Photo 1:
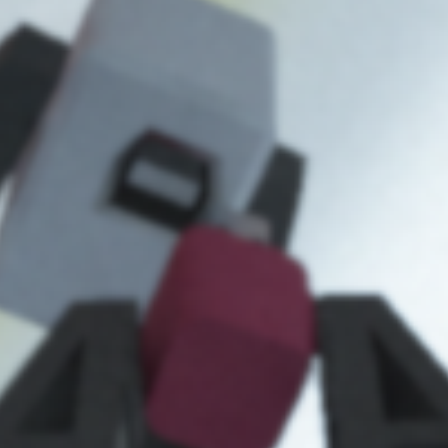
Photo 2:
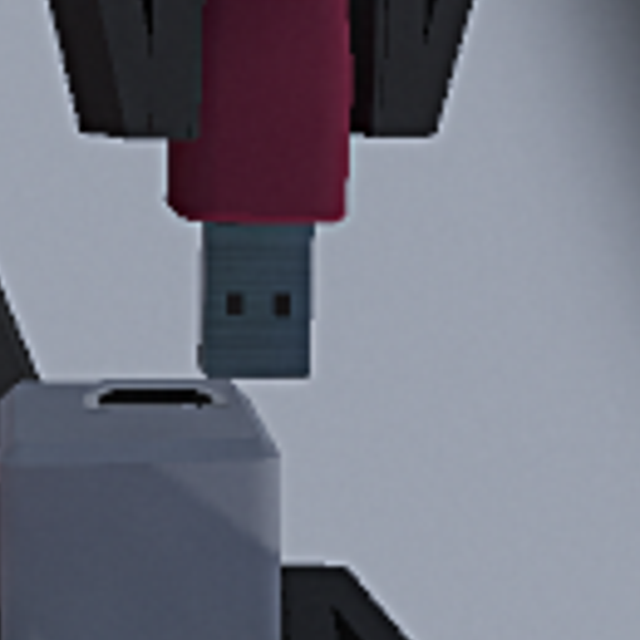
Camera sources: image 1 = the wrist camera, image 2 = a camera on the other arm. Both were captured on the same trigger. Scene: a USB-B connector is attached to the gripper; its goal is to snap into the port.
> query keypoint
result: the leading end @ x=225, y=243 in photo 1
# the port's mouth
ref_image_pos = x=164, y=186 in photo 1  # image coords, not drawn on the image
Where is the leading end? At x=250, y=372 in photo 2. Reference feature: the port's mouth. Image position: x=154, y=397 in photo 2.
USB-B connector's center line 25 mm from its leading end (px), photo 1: x=228, y=368
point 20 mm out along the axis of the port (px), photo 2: x=151, y=138
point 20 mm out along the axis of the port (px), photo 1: x=152, y=275
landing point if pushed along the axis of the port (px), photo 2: x=250, y=400
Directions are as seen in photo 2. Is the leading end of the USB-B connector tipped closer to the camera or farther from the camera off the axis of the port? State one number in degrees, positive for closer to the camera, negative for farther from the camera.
0
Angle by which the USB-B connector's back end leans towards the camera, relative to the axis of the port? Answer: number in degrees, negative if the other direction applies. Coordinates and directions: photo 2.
0
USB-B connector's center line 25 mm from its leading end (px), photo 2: x=259, y=43
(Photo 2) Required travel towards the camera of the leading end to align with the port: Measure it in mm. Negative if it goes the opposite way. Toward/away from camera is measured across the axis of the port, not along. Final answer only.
-1.5
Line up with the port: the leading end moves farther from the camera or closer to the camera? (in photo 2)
farther
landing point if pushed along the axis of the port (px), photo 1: x=226, y=234
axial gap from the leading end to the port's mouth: 2.2 mm
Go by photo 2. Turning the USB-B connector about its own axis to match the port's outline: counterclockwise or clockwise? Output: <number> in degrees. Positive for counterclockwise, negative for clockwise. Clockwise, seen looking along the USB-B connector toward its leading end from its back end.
-2
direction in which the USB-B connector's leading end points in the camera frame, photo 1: [-0.03, -0.37, 0.93]
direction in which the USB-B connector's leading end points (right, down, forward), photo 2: [-0.02, 0.99, 0.12]
